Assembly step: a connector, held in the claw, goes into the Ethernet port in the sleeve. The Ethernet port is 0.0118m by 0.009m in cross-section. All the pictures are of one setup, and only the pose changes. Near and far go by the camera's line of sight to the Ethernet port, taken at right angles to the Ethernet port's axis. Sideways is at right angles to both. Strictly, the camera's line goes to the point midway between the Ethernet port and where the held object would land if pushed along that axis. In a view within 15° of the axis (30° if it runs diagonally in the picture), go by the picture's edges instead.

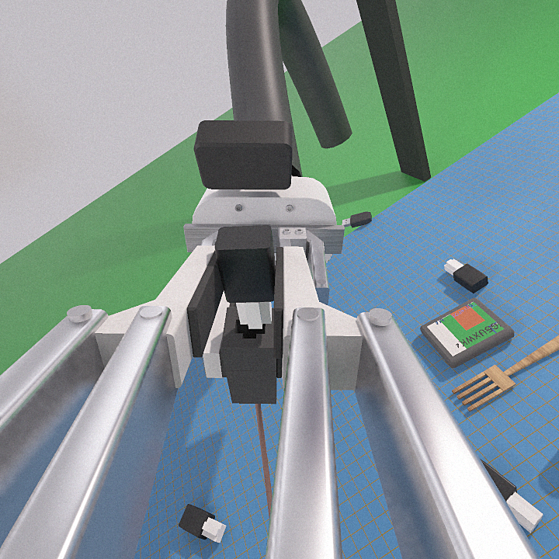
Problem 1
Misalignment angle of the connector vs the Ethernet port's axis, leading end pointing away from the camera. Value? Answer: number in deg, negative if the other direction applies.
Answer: -0.8
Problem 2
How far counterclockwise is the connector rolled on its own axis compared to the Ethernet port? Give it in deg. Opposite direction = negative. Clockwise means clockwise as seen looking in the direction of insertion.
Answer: 0.0
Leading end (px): (256, 317)

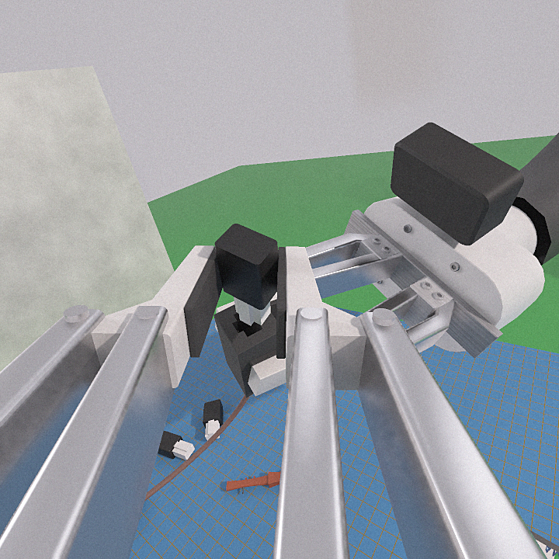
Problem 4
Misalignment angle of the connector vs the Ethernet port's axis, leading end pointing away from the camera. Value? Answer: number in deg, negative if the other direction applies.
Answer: 0.0
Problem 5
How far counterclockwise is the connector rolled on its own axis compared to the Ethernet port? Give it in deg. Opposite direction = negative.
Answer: 26.9
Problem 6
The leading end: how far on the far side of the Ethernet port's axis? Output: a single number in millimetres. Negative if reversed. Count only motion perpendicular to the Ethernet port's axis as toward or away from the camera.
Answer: 1
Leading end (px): (253, 312)

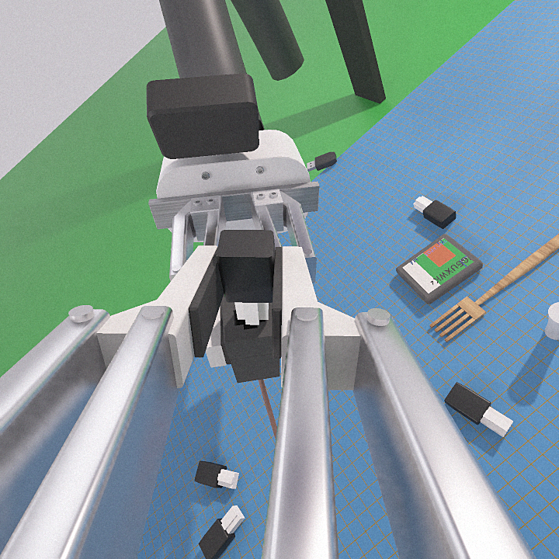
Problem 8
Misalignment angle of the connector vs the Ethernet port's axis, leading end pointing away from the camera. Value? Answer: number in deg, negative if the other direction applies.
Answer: -3.5
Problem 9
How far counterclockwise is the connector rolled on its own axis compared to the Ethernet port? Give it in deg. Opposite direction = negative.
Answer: -9.5
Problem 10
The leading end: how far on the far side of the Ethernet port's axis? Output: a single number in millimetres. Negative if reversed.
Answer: 1
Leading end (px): (253, 312)

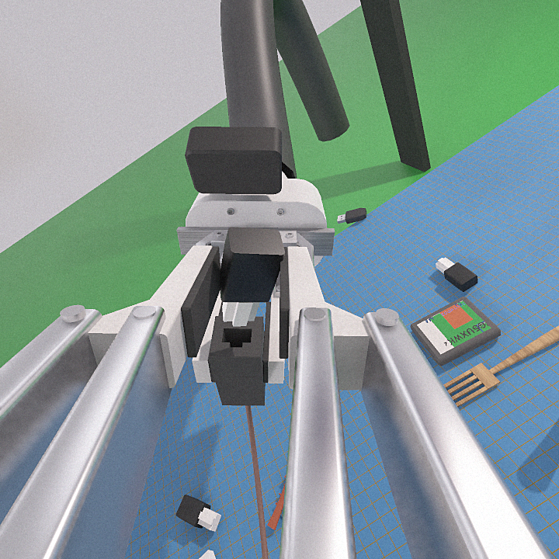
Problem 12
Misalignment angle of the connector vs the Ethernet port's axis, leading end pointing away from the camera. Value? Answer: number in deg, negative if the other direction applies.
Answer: 3.5
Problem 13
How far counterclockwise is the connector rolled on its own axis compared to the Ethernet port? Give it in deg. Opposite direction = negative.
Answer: 11.4
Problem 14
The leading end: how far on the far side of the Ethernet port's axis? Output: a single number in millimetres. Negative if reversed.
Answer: 0
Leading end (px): (237, 314)

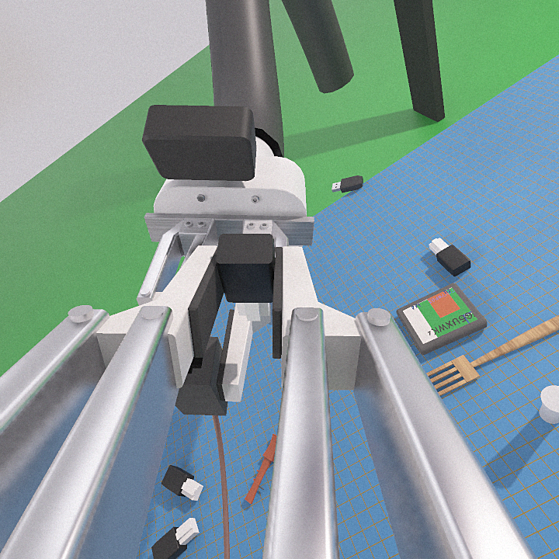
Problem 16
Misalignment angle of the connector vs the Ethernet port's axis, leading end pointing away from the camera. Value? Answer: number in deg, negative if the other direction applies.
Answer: 1.6
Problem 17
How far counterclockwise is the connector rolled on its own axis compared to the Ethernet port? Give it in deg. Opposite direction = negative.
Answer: 1.2
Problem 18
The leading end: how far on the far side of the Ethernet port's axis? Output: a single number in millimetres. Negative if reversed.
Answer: 6
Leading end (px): (254, 308)

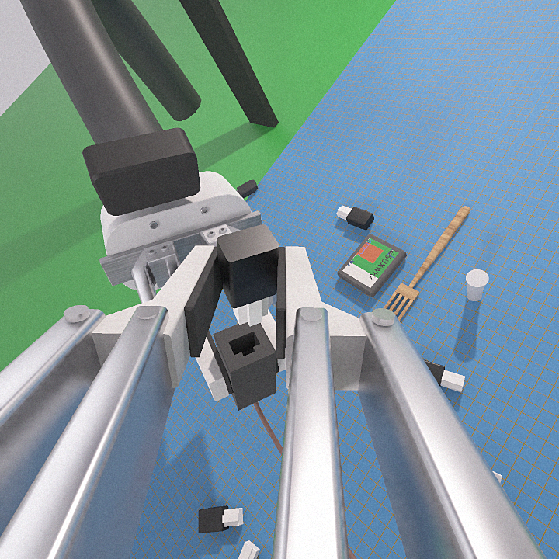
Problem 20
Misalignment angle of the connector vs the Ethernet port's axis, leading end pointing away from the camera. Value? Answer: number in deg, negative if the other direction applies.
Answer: -0.4
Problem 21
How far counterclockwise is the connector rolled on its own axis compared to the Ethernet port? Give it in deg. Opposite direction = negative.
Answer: -1.2
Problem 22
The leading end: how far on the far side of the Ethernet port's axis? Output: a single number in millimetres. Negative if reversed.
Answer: 2
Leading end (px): (250, 313)

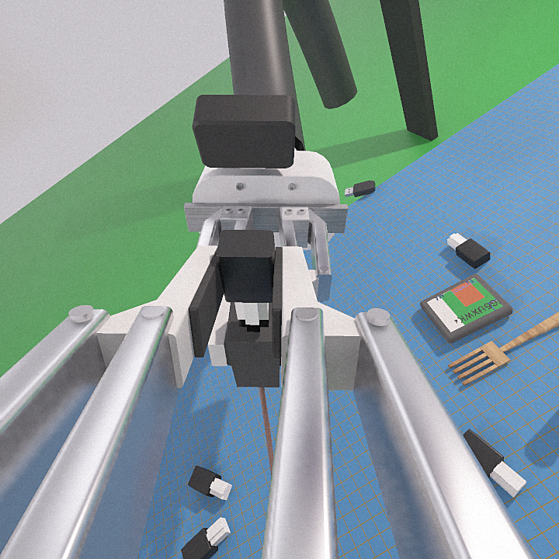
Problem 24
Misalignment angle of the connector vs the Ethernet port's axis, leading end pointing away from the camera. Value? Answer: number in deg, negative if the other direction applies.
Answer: 0.0
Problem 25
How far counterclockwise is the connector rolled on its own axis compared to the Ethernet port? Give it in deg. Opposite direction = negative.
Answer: 0.0
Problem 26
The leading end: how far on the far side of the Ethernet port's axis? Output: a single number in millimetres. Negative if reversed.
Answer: 0
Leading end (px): (253, 312)

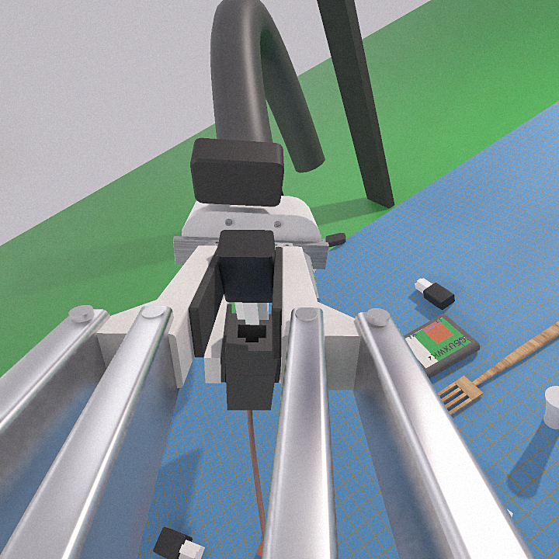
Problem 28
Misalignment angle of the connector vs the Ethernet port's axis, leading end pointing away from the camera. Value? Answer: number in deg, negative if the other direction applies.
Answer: 10.2
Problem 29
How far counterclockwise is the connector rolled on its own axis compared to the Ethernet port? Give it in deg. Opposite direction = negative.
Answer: -3.0
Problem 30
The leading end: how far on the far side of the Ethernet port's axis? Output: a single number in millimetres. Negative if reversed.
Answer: 0
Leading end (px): (253, 312)
